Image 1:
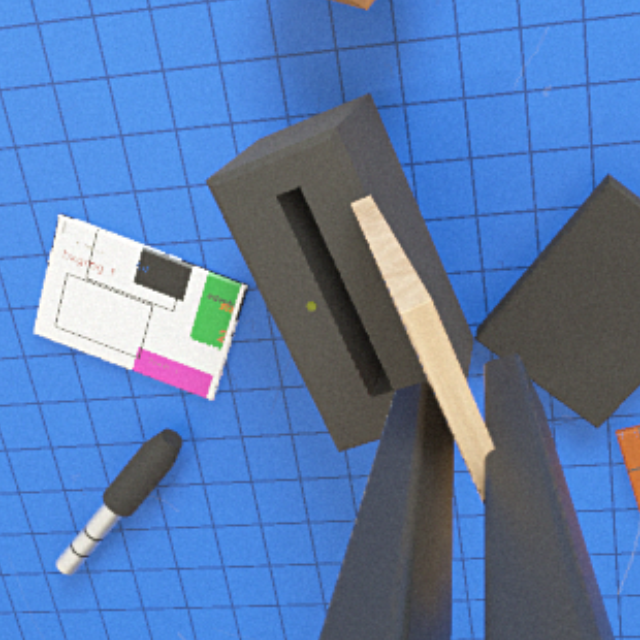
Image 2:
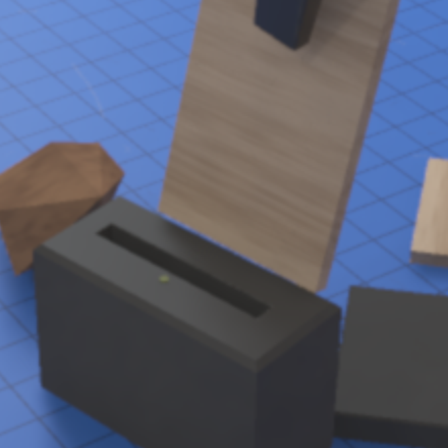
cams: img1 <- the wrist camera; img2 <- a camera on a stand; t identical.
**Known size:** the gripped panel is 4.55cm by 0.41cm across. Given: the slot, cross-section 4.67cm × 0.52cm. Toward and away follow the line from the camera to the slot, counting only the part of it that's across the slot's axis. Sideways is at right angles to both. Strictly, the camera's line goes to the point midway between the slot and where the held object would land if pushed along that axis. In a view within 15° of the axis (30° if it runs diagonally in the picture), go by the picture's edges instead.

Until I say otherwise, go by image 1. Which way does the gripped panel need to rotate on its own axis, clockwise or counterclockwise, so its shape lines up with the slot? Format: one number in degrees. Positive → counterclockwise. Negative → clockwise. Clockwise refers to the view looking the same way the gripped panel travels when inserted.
0
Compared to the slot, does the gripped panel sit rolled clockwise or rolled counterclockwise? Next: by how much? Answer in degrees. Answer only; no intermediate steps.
0°
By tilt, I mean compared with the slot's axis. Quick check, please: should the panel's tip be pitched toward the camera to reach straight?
Yes
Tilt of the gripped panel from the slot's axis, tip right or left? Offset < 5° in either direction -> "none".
left
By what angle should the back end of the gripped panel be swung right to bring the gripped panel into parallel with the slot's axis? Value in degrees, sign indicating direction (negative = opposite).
-11
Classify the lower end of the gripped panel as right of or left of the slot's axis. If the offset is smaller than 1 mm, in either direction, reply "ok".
right
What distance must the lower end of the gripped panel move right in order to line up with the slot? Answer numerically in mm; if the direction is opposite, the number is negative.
-13.1
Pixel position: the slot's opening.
(336, 297)
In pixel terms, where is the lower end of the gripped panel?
(405, 302)
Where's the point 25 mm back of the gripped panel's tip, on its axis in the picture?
(423, 340)
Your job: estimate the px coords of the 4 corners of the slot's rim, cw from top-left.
(276, 196), (299, 187), (393, 390), (370, 398)
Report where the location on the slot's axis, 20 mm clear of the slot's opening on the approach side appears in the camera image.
(315, 335)
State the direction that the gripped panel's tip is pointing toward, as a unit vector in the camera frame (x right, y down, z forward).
[-0.14, -0.29, 0.95]
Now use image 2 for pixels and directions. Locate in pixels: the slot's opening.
(181, 268)
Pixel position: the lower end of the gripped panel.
(239, 249)
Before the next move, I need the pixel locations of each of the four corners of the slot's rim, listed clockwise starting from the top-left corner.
(95, 233), (111, 223), (271, 306), (256, 317)
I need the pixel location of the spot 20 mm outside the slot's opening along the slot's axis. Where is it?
(181, 193)
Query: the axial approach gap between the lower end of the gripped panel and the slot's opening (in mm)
0.9
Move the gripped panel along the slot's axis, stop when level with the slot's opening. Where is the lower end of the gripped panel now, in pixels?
(238, 252)
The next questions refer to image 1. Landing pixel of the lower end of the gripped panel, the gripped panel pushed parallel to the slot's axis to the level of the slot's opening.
(405, 301)
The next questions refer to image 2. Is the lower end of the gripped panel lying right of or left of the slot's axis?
right
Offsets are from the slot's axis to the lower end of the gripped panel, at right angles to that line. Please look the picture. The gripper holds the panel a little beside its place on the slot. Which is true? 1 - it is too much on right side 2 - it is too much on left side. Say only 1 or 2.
1
